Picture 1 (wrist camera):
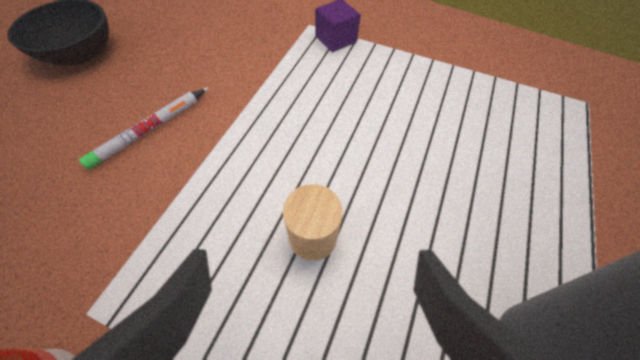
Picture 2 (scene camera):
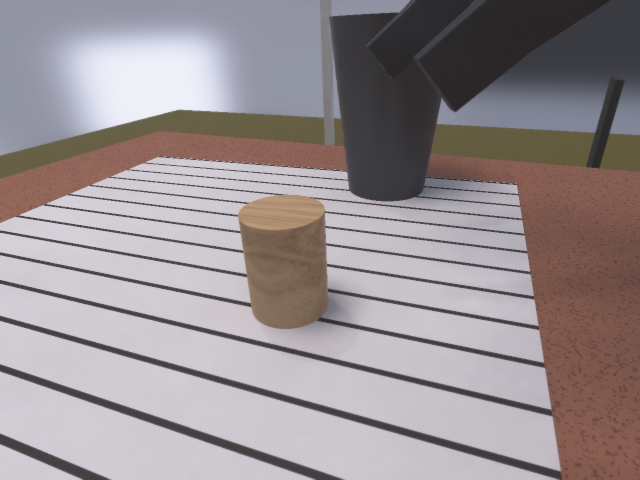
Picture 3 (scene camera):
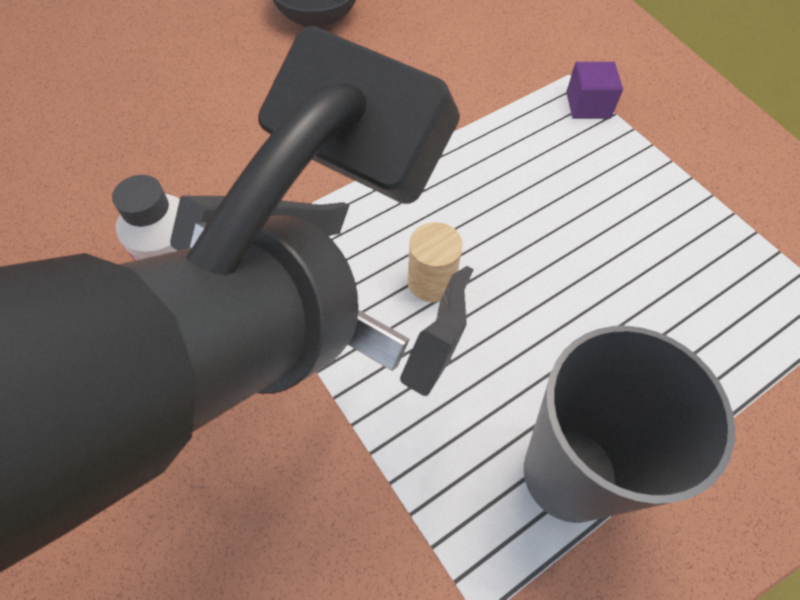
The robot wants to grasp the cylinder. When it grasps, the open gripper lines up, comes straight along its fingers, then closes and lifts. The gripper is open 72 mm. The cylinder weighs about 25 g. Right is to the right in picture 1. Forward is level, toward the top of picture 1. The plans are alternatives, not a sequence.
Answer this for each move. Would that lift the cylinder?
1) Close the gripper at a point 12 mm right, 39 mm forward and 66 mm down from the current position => Yes.
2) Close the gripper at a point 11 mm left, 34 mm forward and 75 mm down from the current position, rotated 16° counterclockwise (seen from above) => Yes.
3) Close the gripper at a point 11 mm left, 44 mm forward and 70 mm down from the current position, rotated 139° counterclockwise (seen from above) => Yes.
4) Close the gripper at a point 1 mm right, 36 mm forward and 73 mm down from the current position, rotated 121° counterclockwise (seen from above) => Yes.
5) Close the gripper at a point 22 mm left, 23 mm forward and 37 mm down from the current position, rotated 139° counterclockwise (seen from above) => No.
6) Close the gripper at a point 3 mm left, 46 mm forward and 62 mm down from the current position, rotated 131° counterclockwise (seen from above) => Yes.
